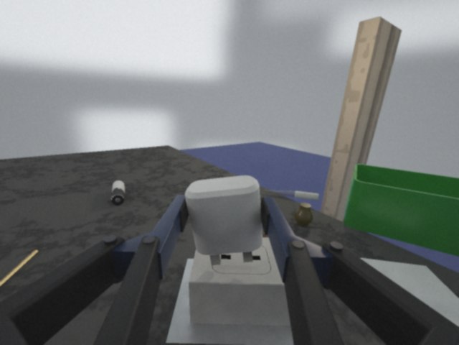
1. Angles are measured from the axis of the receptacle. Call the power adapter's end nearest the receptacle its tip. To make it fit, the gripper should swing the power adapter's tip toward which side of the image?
Left
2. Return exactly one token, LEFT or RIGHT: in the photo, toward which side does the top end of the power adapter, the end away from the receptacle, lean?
LEFT
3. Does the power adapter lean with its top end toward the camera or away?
toward
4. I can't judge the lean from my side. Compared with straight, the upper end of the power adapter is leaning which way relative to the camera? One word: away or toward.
toward
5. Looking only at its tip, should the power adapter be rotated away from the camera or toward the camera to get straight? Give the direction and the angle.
Toward the camera, 3°
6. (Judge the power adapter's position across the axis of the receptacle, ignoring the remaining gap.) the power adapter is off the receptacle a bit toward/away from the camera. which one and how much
toward, 11 mm
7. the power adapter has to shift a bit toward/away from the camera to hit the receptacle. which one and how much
away, 11 mm
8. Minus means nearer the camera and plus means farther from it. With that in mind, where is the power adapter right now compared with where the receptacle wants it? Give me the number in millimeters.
-11 mm
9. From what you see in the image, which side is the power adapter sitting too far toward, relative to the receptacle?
The left
